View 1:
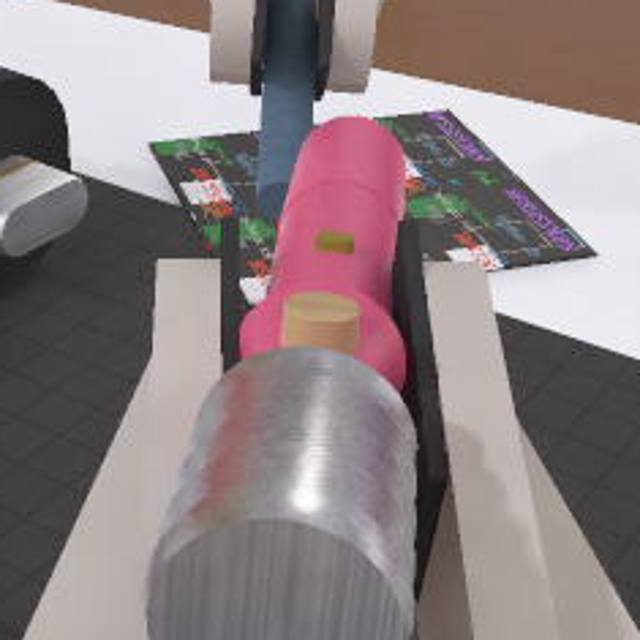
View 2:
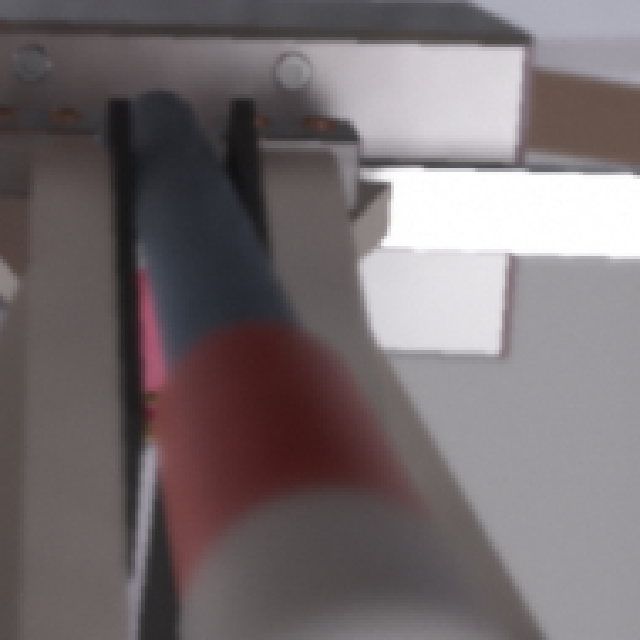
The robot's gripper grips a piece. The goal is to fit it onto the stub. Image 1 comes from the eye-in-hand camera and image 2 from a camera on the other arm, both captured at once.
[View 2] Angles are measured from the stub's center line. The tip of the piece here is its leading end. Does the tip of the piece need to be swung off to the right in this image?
No.
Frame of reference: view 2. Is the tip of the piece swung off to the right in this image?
Yes.
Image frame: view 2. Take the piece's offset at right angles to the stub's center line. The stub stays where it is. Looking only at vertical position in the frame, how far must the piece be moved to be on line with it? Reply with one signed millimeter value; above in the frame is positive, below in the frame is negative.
+10 mm
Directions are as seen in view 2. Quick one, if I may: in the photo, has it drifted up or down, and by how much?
Down, 10 mm
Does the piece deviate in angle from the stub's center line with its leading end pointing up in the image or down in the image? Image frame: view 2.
up
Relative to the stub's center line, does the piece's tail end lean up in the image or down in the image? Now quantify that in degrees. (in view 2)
26.6 degrees down
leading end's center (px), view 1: (351, 168)
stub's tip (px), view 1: (283, 202)
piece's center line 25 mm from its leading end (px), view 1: (337, 252)
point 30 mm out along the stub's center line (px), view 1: (273, 430)
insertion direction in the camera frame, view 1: [0.04, -0.78, 0.62]
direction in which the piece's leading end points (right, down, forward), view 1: [0.10, -0.41, 0.91]
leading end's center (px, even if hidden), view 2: (234, 252)
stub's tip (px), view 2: (158, 130)
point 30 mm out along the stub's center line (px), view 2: (140, 76)
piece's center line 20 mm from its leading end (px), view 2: (190, 306)
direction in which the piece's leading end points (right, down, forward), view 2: [0.08, -0.23, -0.97]
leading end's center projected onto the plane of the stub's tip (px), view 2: (240, 267)
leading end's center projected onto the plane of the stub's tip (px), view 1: (351, 133)
